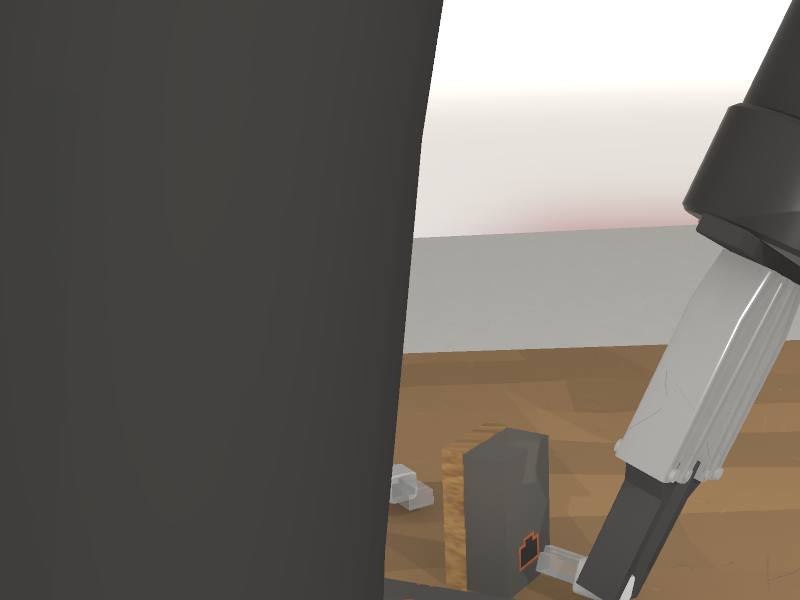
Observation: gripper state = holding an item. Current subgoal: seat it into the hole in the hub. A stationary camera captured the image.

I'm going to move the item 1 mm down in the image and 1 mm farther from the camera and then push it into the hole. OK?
Not yet. That move goes the wrong way. Swing the item's tail end 4° up in the image and 2° closer to the camera, pivoting on its leading end. Turn it 20° counterclockwise, as seen from its tail end. Shift the item 1 mm up in the image and 1 mm farther from the camera. Then guide it straight in.
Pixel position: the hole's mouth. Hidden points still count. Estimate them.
(529, 552)
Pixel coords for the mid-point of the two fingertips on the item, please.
(606, 590)
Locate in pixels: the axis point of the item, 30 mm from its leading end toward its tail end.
(622, 587)
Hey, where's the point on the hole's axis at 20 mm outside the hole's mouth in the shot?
(579, 565)
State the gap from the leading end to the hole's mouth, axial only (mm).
7 mm
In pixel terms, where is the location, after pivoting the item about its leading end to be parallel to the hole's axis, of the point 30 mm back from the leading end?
(622, 580)
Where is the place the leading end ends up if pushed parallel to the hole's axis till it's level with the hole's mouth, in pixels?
(526, 555)
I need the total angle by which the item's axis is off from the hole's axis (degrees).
5°
